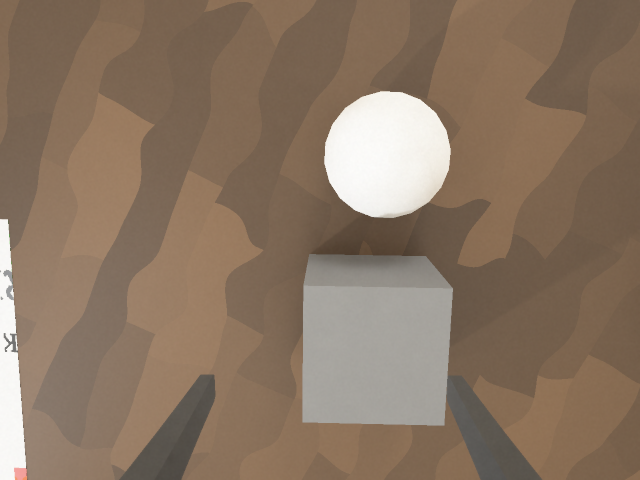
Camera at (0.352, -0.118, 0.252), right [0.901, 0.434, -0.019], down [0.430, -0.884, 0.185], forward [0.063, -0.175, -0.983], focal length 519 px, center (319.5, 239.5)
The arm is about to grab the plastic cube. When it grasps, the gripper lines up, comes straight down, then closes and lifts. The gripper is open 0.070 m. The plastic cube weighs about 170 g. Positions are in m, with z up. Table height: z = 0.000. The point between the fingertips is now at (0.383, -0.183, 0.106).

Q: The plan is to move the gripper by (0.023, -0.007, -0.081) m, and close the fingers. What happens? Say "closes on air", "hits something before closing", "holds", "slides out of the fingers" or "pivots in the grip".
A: holds

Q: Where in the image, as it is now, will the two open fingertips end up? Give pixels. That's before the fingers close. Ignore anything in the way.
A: (293, 337) and (445, 337)

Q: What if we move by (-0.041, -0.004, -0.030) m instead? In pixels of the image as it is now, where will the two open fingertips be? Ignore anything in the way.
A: (124, 308) and (321, 309)

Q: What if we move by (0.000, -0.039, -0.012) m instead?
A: (177, 463) and (384, 464)
